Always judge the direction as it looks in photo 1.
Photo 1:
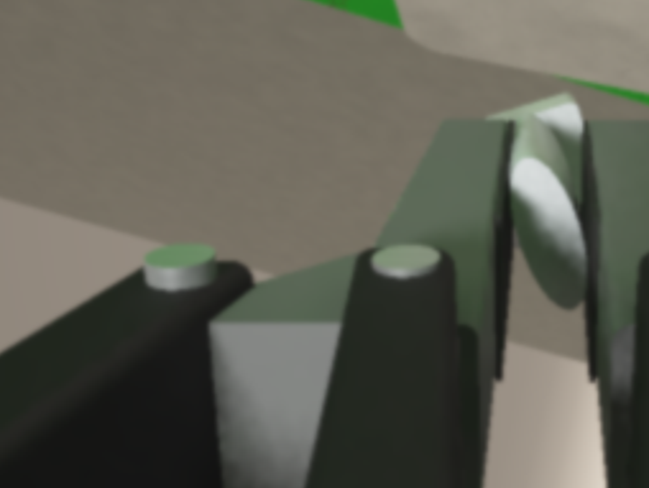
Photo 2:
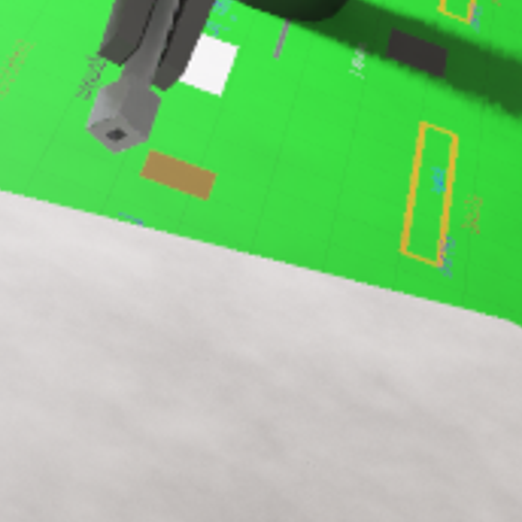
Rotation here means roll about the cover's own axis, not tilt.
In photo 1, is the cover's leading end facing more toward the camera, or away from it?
Away

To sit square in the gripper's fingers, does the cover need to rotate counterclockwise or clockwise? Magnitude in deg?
17.8° clockwise

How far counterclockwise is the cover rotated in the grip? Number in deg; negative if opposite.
17.8
